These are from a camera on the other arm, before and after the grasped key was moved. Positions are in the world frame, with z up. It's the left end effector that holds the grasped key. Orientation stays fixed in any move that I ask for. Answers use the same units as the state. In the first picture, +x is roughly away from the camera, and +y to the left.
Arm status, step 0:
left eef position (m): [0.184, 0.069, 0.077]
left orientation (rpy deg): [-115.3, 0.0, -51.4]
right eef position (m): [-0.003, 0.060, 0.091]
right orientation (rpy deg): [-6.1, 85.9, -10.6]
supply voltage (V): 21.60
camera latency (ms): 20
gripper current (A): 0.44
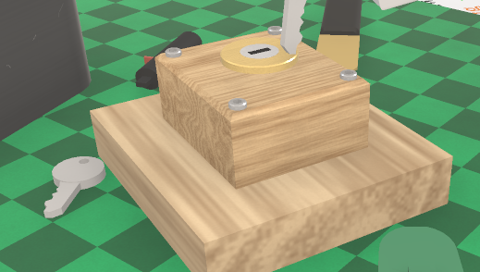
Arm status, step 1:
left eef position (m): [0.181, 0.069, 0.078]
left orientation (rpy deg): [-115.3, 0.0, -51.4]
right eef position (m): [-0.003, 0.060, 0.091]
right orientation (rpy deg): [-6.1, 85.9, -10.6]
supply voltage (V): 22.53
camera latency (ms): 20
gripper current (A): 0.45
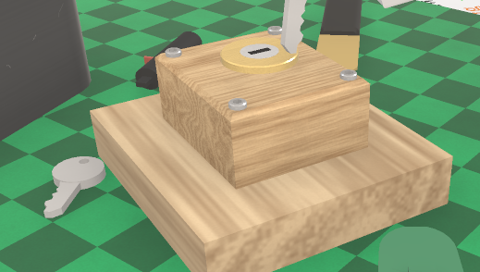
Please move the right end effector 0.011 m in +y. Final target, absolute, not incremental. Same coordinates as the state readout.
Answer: [-0.003, 0.071, 0.091]
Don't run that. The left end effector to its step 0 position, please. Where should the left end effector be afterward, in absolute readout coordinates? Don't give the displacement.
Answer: [0.184, 0.069, 0.077]
